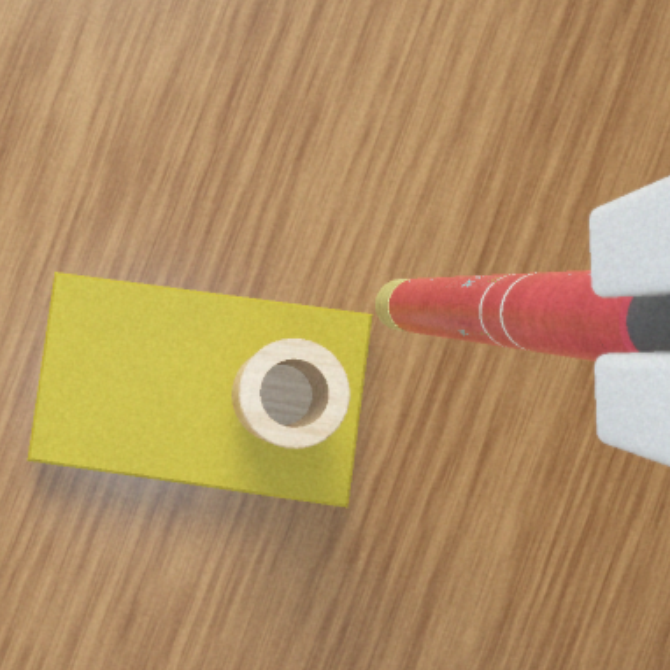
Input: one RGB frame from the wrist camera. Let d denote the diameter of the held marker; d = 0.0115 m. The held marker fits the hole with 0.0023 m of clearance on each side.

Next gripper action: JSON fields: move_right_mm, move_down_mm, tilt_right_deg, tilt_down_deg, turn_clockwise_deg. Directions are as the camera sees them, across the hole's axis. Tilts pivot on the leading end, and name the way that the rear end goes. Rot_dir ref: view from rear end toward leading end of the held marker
{"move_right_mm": -22.8, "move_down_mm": 19.8, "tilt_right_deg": -2, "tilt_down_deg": -7, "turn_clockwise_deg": 0}
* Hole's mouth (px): [294, 393]
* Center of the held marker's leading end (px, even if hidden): [399, 304]
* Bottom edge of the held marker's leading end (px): [399, 325]
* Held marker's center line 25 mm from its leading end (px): [431, 306]
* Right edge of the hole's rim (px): [329, 393]
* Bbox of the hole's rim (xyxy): [259, 359, 329, 427]
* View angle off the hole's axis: 6.4°
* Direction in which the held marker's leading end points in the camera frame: [0.02, -0.05, 1.00]
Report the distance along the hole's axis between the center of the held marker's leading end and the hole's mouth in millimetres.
Hard to tell when looking along the axis: about 1 to 25 mm. A look from the side would help.
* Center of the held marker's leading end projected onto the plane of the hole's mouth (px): [391, 308]
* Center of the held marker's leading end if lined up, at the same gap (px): [298, 392]
